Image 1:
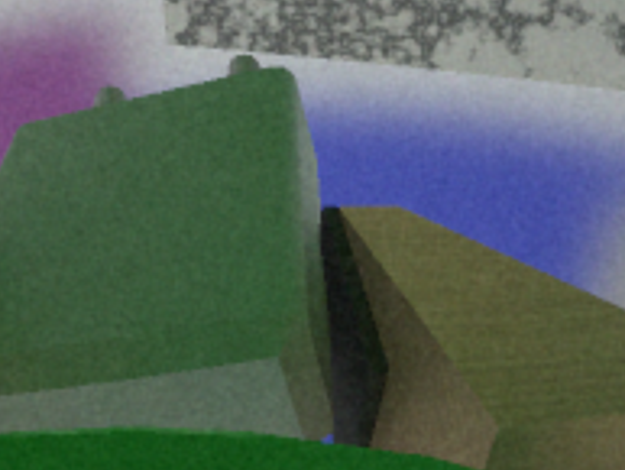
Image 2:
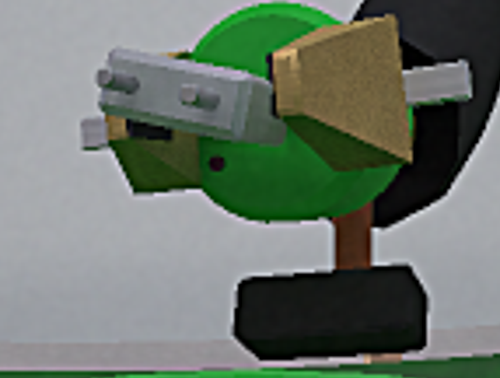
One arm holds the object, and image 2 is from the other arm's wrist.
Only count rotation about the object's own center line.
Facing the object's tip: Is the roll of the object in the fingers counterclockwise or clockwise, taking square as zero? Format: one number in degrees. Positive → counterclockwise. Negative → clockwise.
-18

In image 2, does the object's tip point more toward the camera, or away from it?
Toward

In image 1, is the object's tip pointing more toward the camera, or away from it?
Away

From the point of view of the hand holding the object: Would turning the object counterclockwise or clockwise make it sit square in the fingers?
Clockwise
